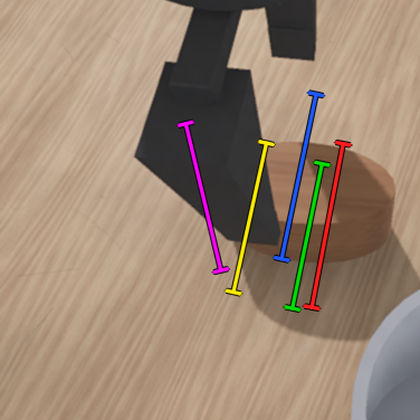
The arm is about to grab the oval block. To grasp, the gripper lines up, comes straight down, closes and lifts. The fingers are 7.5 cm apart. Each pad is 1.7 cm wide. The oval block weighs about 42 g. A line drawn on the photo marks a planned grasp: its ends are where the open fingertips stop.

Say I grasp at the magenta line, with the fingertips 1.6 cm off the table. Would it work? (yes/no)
no
